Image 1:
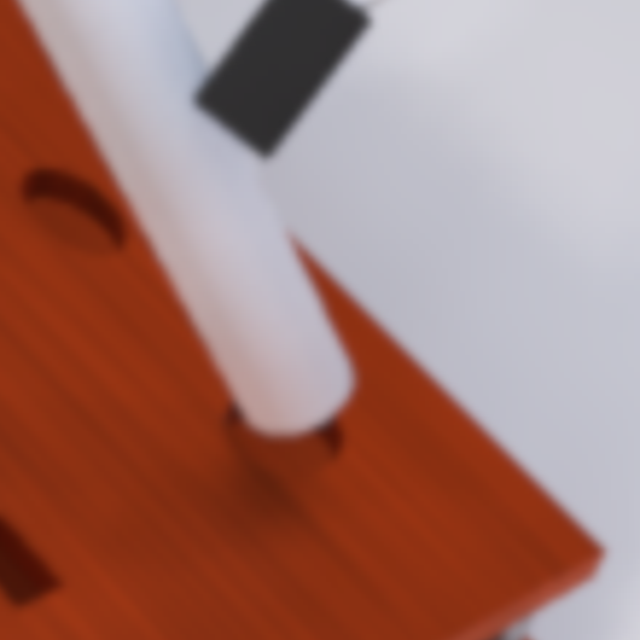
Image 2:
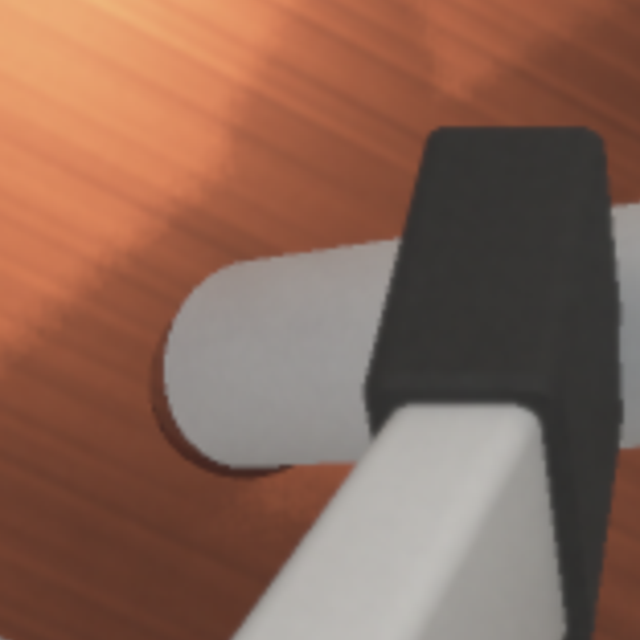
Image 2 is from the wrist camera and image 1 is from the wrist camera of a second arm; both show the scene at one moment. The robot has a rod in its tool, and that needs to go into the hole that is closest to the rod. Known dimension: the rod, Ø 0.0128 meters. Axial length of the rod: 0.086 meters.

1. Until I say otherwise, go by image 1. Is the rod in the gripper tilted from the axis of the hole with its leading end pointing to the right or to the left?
right

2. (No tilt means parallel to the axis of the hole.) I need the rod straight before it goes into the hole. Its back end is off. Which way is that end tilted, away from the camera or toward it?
Toward the camera.

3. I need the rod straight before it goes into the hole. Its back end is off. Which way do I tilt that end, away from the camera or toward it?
Away from the camera.

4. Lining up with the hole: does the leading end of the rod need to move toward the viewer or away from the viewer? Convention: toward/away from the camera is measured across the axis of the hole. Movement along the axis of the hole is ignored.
away
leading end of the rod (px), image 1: [297, 390]
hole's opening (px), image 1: [283, 429]
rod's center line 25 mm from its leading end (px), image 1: [214, 227]
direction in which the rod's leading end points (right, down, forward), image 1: [0.24, 0.57, 0.78]
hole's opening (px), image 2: [255, 374]
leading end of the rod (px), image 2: [254, 362]
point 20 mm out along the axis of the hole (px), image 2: [281, 432]
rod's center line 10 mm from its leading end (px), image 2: [343, 353]
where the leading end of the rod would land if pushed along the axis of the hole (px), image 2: [243, 339]
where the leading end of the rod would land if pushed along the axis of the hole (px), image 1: [283, 445]
